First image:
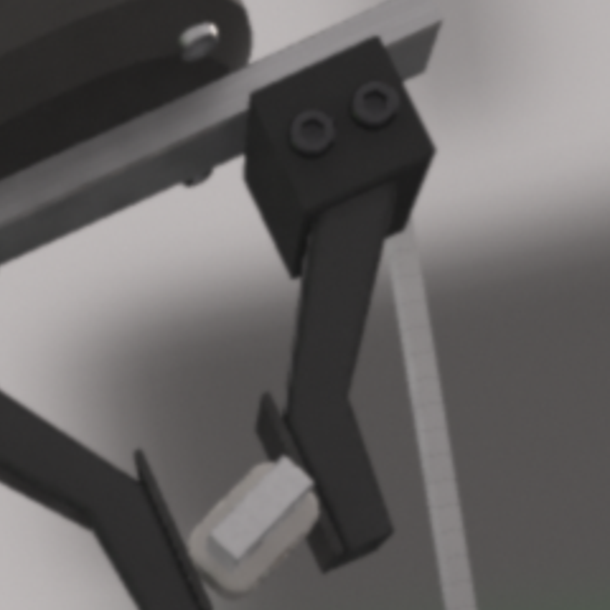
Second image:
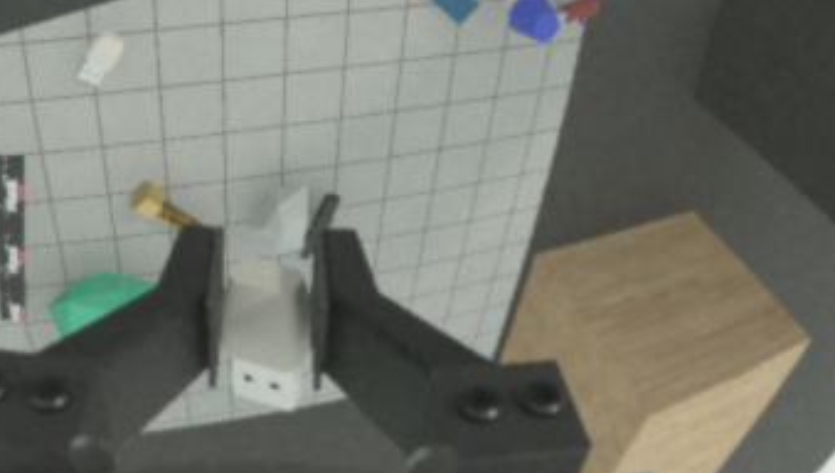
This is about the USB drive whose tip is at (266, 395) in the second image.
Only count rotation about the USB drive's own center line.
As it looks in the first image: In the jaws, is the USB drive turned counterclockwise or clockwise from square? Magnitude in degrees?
22° counterclockwise
